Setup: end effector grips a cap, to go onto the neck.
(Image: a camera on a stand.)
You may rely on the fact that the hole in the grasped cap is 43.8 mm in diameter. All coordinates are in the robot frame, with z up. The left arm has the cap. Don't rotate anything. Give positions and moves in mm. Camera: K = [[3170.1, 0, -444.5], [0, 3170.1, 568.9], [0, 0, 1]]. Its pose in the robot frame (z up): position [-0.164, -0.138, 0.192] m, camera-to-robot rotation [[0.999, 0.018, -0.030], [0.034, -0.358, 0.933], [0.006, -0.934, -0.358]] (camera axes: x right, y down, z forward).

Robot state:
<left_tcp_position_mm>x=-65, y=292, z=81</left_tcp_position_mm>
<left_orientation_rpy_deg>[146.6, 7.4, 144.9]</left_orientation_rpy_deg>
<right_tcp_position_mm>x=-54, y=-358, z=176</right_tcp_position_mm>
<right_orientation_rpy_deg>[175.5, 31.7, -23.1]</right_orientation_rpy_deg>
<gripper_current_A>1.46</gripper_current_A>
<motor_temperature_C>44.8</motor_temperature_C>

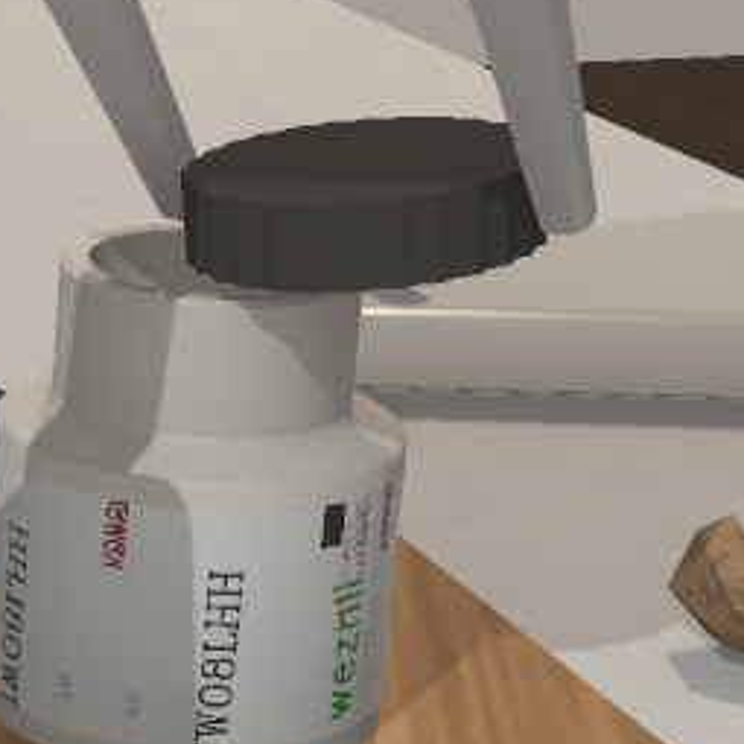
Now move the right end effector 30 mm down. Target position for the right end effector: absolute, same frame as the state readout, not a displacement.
x=-54, y=-358, z=146

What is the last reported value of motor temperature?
44.8 C
